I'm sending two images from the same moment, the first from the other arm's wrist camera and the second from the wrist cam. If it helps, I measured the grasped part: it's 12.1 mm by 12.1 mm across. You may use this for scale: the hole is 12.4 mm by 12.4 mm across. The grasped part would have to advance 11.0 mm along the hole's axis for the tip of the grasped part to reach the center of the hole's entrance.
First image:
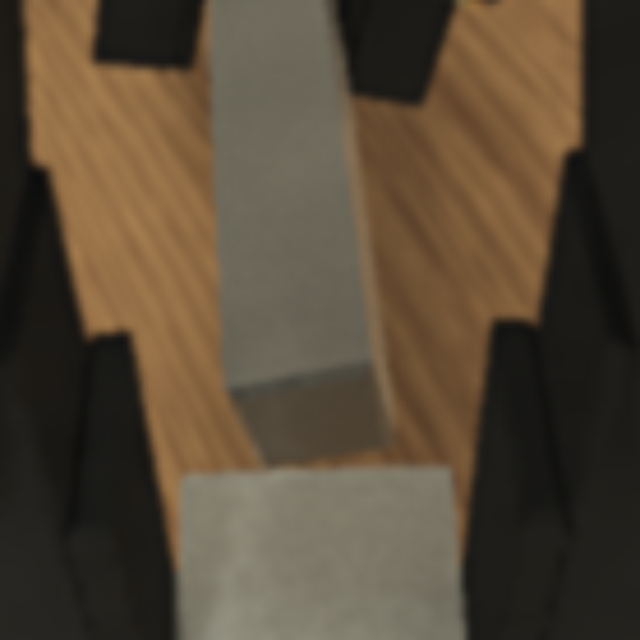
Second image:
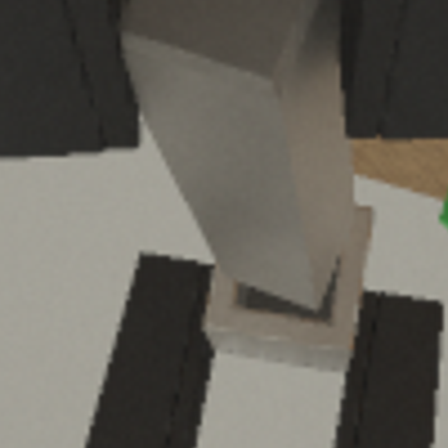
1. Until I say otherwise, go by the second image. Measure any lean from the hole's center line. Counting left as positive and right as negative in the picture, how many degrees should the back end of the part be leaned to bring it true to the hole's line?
-3°
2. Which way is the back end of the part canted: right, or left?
It's canted left.
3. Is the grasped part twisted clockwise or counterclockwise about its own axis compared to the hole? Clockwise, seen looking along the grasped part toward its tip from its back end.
clockwise
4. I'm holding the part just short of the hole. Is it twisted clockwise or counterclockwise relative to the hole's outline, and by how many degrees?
Clockwise, 12 degrees.
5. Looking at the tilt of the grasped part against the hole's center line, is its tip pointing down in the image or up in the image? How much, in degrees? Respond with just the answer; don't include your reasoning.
down, 1 degree
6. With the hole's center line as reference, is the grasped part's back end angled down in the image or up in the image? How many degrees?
up, 1 degree
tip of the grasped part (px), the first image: [314, 424]
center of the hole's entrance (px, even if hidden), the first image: [317, 535]
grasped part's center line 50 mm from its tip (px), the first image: [281, 66]
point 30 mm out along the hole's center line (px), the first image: [309, 263]
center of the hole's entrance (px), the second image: [290, 266]
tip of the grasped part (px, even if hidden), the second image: [289, 248]
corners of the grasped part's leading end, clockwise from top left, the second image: [264, 194], [345, 224], [314, 303], [233, 273]
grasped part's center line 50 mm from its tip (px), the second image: [255, 109]
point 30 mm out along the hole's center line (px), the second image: [288, 208]
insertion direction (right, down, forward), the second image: [0.06, 0.20, 0.98]
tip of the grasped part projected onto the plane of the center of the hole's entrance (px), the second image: [290, 267]
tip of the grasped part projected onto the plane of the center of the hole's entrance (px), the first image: [317, 534]
